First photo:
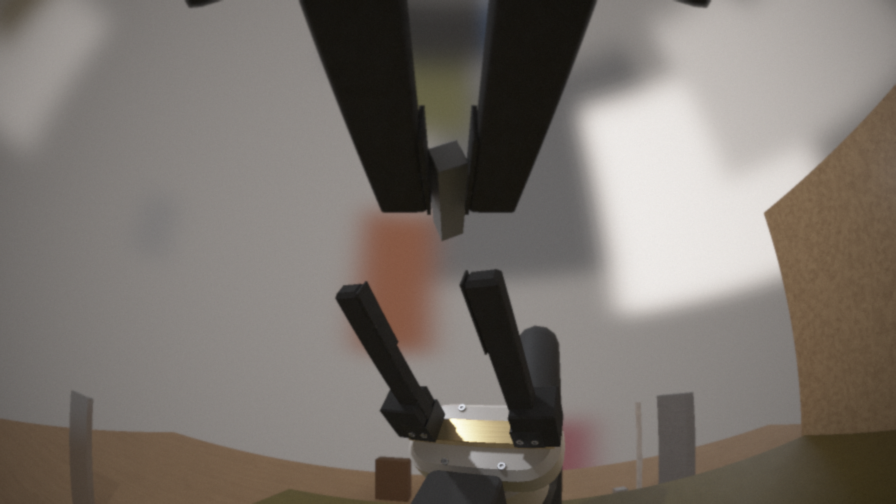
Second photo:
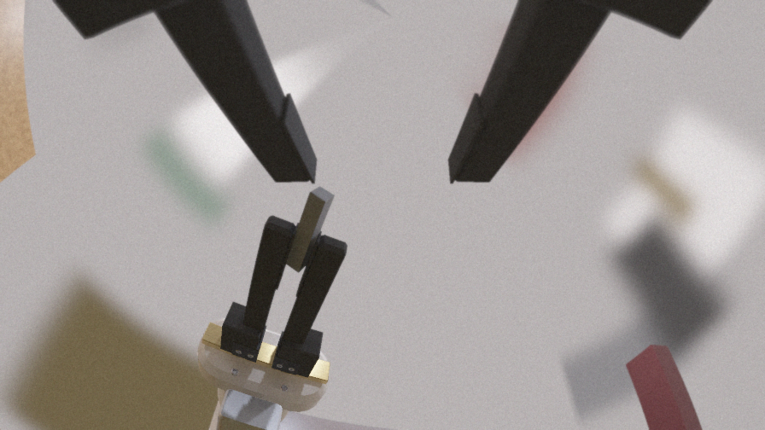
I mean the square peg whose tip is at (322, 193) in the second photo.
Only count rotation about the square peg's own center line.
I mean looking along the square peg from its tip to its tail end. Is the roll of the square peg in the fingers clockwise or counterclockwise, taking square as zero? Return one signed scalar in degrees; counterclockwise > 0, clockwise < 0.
-21.5

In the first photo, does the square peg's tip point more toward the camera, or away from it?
Away

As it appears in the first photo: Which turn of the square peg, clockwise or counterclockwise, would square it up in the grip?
Clockwise

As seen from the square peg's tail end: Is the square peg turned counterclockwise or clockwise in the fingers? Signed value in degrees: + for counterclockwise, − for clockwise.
+21.5
